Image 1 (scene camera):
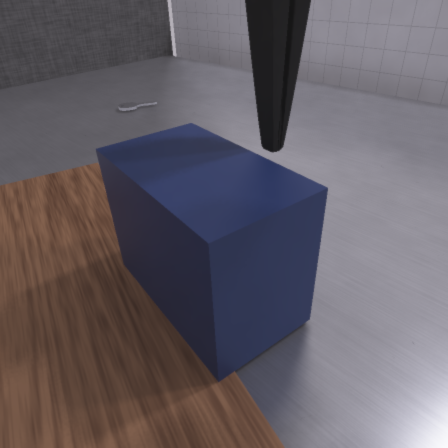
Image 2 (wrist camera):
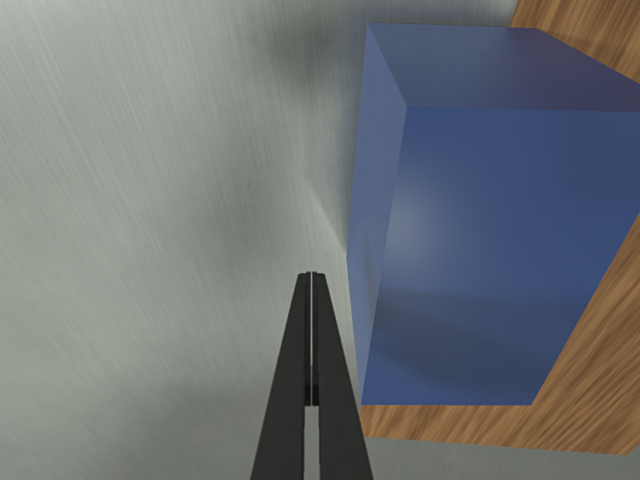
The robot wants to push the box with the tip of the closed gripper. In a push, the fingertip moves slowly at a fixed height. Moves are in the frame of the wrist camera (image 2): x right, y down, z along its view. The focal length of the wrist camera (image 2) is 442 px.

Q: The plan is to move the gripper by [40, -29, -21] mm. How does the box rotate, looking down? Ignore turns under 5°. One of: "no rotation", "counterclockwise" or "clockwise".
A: clockwise

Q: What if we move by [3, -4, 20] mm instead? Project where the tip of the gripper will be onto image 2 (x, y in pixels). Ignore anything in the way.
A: [322, 265]

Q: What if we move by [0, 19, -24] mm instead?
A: [309, 367]

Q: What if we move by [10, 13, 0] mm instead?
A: [346, 324]

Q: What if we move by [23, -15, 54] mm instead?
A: [368, 233]

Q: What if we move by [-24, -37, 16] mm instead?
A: [240, 167]

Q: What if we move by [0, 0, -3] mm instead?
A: [311, 283]
